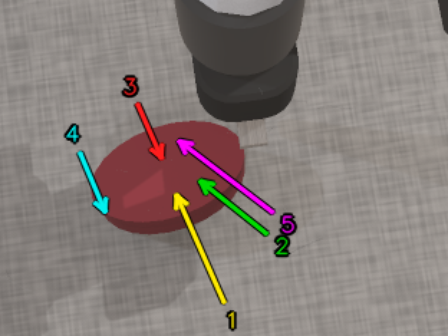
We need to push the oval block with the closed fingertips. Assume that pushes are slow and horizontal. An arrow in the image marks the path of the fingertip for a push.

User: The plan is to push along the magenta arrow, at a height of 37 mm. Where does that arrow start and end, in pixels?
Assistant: From (272, 212) to (179, 141)

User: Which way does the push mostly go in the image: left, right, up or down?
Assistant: left

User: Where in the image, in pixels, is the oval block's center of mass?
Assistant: (170, 179)

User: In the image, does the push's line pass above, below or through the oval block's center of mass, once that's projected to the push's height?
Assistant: Above it

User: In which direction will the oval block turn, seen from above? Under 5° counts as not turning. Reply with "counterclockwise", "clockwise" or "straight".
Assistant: counterclockwise
